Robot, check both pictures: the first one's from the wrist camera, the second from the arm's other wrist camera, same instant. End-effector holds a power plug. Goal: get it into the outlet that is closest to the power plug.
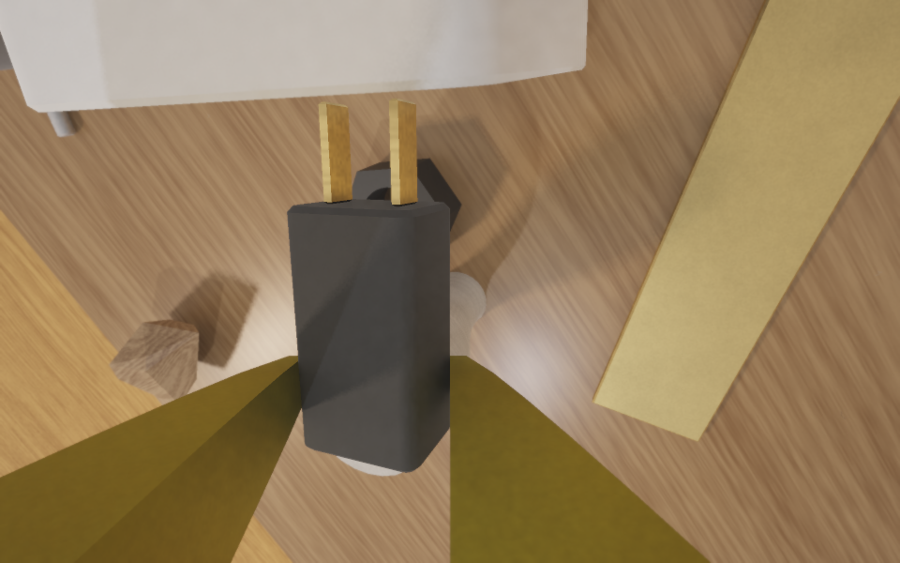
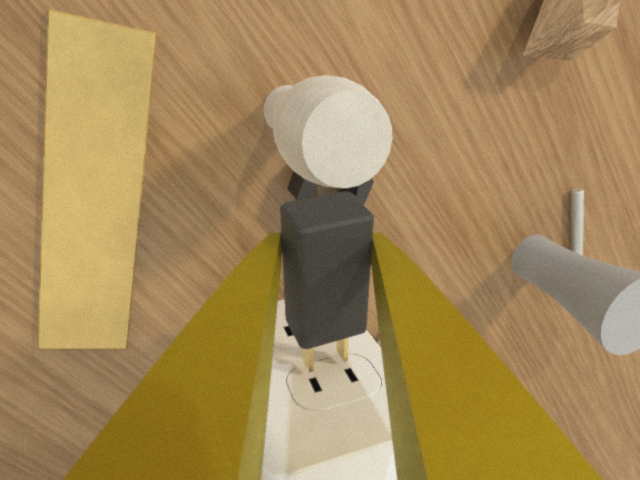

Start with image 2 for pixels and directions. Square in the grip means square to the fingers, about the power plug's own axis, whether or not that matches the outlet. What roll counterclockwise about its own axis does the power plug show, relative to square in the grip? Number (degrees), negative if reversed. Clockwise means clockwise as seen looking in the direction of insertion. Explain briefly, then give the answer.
Across its tip, its midline runs from (305,366) to (344,355)
Square in the fingers, that would run from (304,360) to (345,360)
So it's rolled about 22° counterclockwise
=> 22
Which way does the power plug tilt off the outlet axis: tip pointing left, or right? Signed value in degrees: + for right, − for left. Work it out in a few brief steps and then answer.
Tip at (325,360)
50 mm back along its center line: (326,237)
If it were straight, that would be at (315,226)
The difference has a component of 9.8 px right
At about 3.35 px/mm, that's 9.8 / 3.35 = 2.9 mm
Its rear end leans asin(2.9 / 50) = 3° that way, so its tip points left
=> -3
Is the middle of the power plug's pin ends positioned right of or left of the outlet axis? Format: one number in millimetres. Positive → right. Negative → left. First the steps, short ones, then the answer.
Tip at (325,360), outlet at (333,379)
Gap along the axis ≈ 2.3 mm
Pushed straight in, it lands at (325,366)
Its miss has a component of 6.9 px left
Scale that way ≈ 2.94 px/mm
Offset = 6.9 / 2.94 = 2.3 mm
=> -2.3
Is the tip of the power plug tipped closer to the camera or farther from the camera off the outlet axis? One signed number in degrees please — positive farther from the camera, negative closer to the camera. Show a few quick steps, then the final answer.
If it were straight, the power plug would be seen about 53° from end-on
It's seen about 44° from end-on
Its rear end leans 53 - 44 = 9° closer to the camera, so its tip points farther from the camera
=> 9
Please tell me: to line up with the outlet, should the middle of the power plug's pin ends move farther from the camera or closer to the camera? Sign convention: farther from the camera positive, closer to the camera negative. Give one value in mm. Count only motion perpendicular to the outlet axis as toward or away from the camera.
-7.4
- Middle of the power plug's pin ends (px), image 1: (367,101)
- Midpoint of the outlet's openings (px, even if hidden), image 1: (340,88)
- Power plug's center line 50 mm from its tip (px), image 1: (377,390)
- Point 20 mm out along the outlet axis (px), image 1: (358,222)
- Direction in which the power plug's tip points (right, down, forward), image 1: [0.00, -0.97, -0.24]
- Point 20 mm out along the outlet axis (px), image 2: (330,329)
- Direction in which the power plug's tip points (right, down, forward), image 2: [0.00, 0.85, 0.53]
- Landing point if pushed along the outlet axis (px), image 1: (365,86)
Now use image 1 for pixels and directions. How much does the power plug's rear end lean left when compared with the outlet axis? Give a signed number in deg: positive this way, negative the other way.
5
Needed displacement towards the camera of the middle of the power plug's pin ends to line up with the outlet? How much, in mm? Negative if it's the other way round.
6.8
